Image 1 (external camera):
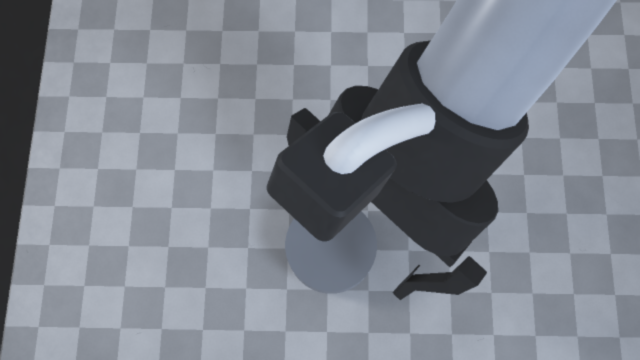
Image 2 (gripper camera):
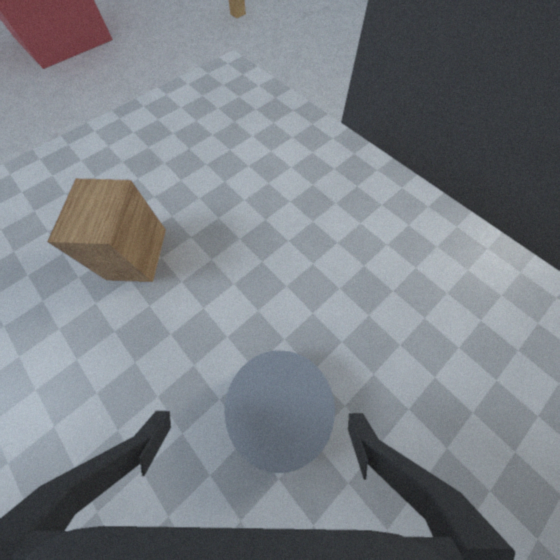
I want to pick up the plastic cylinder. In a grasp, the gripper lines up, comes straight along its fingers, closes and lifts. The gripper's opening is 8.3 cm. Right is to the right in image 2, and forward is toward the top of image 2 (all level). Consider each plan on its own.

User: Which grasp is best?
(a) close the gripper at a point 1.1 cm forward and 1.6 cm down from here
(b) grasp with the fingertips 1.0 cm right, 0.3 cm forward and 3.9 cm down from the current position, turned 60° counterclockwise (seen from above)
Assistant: (b)

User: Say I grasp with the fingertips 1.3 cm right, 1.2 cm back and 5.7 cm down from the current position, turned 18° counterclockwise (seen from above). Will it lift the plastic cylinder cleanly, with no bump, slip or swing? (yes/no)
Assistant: no

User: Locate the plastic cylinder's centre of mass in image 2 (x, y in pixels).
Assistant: (279, 405)
